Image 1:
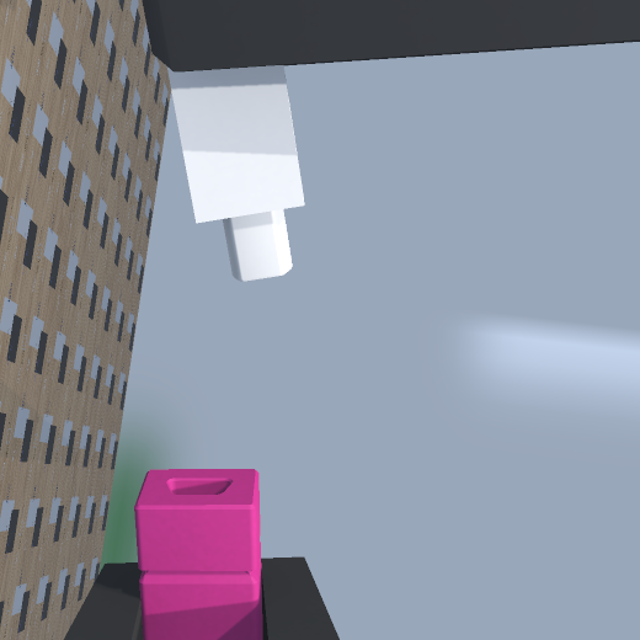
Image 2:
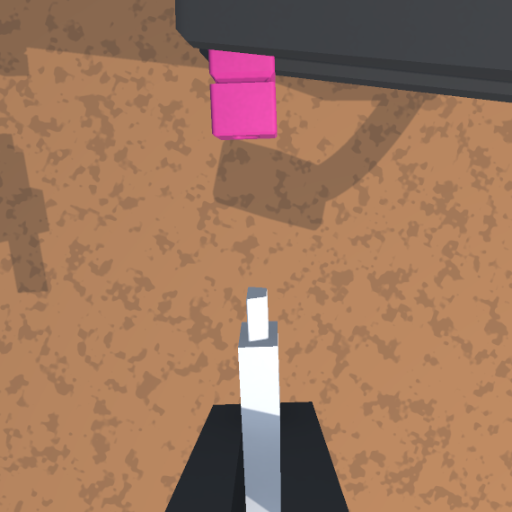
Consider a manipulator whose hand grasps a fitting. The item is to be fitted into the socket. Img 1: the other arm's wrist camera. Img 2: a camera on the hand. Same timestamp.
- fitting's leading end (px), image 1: (262, 275)
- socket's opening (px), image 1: (198, 486)
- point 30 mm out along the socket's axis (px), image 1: (187, 236)
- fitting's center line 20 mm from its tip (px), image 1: (230, 88)
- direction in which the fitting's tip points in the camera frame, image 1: [0.17, 0.95, 0.28]
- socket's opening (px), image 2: (246, 137)
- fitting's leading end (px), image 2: (256, 292)
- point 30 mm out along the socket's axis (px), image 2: (253, 308)
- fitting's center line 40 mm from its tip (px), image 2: (265, 503)
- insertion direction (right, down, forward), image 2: [-0.03, -0.99, -0.12]
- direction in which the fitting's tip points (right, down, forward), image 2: [-0.03, -0.97, -0.26]
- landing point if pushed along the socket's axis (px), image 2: (250, 134)
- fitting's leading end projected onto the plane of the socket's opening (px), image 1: (267, 490)

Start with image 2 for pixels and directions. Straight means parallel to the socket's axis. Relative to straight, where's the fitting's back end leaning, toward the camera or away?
It's leaning away from the camera.

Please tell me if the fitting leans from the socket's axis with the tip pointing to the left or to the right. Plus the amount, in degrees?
0°

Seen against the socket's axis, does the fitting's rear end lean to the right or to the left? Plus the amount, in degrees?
0°

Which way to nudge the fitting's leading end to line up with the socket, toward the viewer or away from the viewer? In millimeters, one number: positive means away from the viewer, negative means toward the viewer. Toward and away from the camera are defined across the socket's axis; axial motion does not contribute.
8.2

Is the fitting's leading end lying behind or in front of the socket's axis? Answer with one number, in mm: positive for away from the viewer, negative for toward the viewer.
-8.2

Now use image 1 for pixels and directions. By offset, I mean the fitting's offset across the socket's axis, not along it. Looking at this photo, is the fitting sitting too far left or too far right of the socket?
It's sitting too far right.

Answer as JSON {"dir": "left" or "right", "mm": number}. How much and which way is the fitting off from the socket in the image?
{"dir": "right", "mm": 8.1}
